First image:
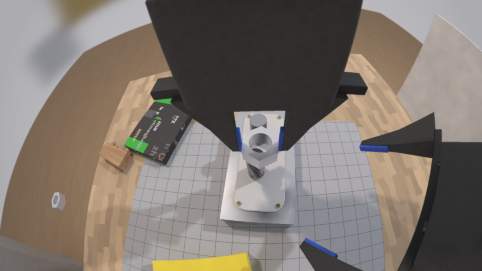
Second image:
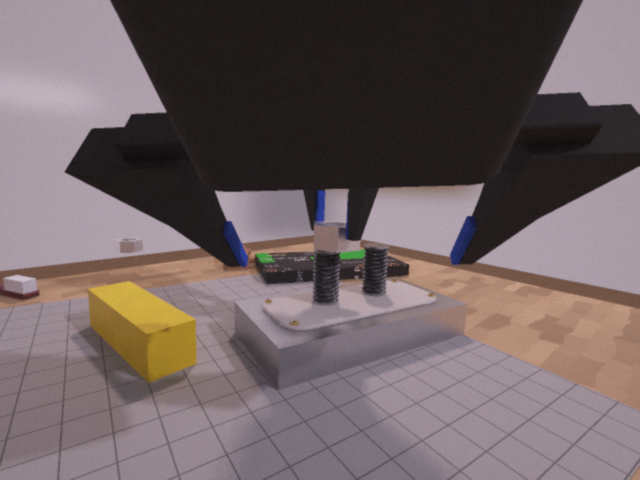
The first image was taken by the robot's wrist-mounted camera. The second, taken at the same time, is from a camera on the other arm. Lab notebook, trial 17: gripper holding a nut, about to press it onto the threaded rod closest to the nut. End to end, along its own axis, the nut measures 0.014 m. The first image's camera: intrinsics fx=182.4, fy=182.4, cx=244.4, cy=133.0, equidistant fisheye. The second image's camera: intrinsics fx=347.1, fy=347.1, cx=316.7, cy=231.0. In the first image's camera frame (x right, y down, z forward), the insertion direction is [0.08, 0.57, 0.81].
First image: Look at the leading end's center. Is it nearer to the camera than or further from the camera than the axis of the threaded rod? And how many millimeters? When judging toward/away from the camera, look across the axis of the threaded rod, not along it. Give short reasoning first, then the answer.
The first image: leading end at [260, 151], threaded rod at [255, 156]
The second image: leading end at [335, 247], threaded rod at [327, 249]
Let g be the gap along the axis, d the offset away from the first image's camera, and s the offset to the right in the first image
s ≈ 4.2 mm
In the first image it looks 3.2 mm out along the axis: 0.47 g + 0.88 d - 0.03 s = 3.2
In the second image it looks 1.4 mm out along the axis: 0.98 g + 0.13 d - 0.16 s = 1.4
Solving: g = 1.7 mm, d = 2.9 mm
Answer: Further, 2.9 mm
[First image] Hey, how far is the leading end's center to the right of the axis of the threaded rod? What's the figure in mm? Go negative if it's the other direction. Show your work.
Leading end at [260, 151], threaded rod at [255, 156]
Gap along the axis ≈ 1.7 mm
Pushed straight on, it lands at [260, 152]
Its miss has a component of 5.4 px to the right
Scale that way ≈ 1.28 px/mm
Offset = 5.4 / 1.28 = 4.2 mm
Answer: 4.2
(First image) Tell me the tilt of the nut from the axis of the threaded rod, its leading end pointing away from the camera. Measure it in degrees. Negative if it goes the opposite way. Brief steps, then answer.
Leading end at [260, 151]
10 mm back along its center line: [260, 145]
If it were straight, that would be at [260, 145]
The difference has a component of 0.0 px further from the camera
At about 1.17 px/mm, that's 0.0 / 1.17 = 0.0 mm
Its top leans asin(0.0 / 10) = 0° that way
Answer: 0
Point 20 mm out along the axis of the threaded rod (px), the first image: [254, 142]
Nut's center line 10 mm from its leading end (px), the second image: [336, 230]
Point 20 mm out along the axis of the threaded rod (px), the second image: [328, 215]
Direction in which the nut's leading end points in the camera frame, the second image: [-0.03, 0.99, 0.15]
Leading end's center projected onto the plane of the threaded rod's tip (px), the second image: [335, 250]
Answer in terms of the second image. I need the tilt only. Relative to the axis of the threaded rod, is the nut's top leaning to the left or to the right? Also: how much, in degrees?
0 degrees
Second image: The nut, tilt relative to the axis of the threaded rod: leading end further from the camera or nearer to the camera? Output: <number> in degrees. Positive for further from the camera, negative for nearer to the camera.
0
